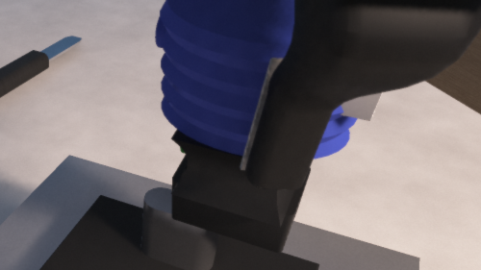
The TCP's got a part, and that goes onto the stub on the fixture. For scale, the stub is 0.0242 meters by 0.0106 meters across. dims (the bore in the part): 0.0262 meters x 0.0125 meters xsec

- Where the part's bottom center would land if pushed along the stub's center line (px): [232, 218]
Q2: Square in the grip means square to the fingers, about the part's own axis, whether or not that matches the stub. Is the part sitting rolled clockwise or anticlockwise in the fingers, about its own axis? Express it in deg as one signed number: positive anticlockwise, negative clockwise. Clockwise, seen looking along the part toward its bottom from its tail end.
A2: -26.6
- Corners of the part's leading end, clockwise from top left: [193, 176], [298, 207], [281, 254], [170, 218]
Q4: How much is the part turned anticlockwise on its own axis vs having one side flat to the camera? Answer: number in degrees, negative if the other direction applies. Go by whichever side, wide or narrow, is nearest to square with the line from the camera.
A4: -11.4
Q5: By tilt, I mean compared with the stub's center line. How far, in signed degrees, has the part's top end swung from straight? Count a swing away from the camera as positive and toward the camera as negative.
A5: -10.1°
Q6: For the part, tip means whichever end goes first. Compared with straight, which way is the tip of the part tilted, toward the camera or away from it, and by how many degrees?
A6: Away from the camera, 10.1°
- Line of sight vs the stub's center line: 50.4°
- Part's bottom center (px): [234, 213]
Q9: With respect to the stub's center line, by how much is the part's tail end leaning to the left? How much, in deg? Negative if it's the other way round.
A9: 3.1
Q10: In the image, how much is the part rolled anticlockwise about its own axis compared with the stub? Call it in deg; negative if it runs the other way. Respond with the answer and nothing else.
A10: -1.2
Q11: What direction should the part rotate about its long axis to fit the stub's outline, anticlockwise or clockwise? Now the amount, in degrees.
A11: Anticlockwise, 1.2°
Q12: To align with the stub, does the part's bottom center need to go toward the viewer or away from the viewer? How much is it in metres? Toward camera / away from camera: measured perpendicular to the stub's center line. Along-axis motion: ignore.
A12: Away, 0.0021 m
